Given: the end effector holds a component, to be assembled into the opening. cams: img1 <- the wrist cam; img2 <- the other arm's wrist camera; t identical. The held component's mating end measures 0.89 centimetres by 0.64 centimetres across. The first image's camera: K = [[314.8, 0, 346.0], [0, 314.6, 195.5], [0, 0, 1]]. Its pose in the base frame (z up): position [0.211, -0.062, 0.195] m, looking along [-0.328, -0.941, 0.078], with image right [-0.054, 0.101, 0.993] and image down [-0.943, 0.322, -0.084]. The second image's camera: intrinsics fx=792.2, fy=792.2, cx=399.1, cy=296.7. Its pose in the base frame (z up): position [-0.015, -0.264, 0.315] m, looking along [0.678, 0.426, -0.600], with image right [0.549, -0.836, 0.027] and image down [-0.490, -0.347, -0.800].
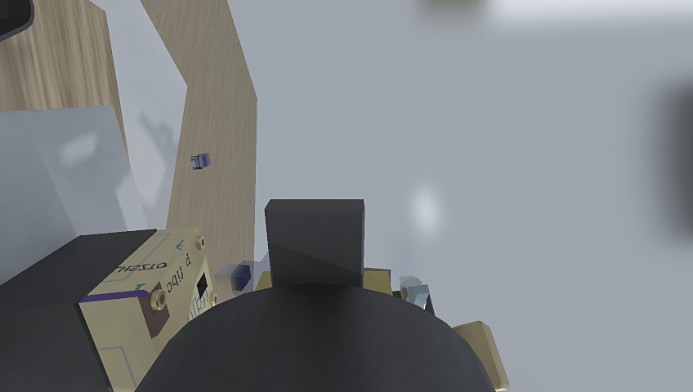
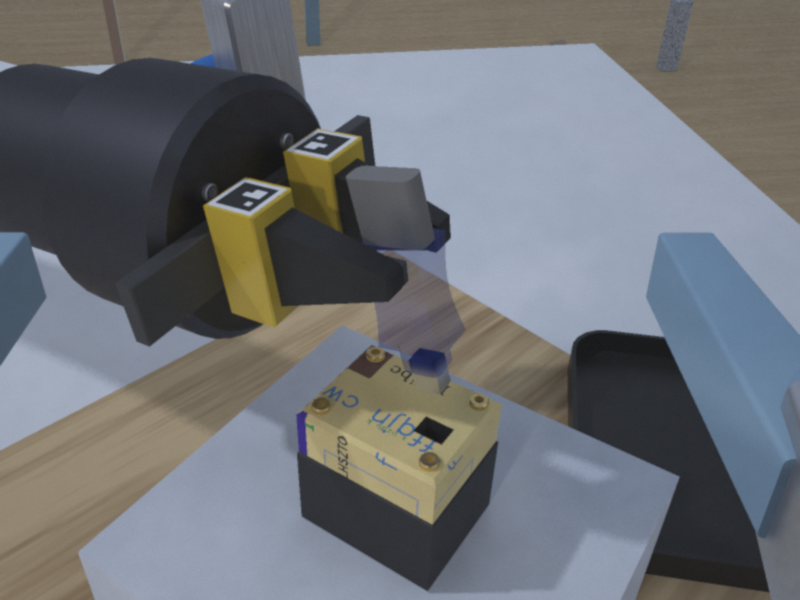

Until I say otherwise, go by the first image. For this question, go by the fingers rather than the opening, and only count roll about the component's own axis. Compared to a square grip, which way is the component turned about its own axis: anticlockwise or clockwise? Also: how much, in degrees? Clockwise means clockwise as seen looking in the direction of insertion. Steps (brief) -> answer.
Across its tip, its midline runs from x=219, y=269 to x=221, y=281
Square in the fingers, that would run from x=219, y=269 to x=221, y=281
So it's rolled about 0°
Answer: 0°

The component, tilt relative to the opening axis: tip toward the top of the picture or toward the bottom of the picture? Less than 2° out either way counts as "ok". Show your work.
Tip at x=220, y=275
10 mm back along its center line: x=243, y=277
If it were straight, that would be at x=245, y=273
The difference has a component of 4.3 px toward the bottom of the picture
At about 2.47 px/mm, that's 4.3 / 2.47 = 1.7 mm
Its tail end leans asin(1.7 / 10) = 10° that way, so its tip points toward the top of the picture
Answer: up

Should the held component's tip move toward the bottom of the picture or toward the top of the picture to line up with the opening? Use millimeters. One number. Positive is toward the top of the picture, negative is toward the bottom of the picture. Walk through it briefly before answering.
Tip at x=220, y=275, opening at x=202, y=285
Gap along the axis ≈ 10.4 mm
Pushed straight in, it lands at x=194, y=278
Its miss has a component of 7.8 px toward the top of the picture
Scale that way ≈ 2.42 px/mm
Offset = 7.8 / 2.42 = 3.2 mm
Answer: -3.2

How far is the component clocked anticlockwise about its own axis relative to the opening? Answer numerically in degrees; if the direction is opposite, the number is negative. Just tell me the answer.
1

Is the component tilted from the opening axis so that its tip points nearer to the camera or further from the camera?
further

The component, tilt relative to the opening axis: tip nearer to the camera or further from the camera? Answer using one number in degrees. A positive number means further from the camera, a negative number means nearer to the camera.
11

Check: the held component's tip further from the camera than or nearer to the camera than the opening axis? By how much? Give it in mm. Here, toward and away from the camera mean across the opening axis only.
7.8 mm nearer

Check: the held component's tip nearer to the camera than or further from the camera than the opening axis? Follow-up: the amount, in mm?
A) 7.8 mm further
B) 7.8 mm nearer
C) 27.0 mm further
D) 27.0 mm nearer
B

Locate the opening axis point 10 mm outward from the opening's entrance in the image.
x=225, y=282

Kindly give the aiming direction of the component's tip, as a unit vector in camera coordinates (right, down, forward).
[-0.99, -0.05, 0.14]

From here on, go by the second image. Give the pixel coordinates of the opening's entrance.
x=433, y=430

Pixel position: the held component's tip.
x=433, y=385

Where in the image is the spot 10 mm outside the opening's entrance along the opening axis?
x=435, y=406

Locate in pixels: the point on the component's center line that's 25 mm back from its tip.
x=416, y=317

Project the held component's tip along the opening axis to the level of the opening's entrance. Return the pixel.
x=431, y=410
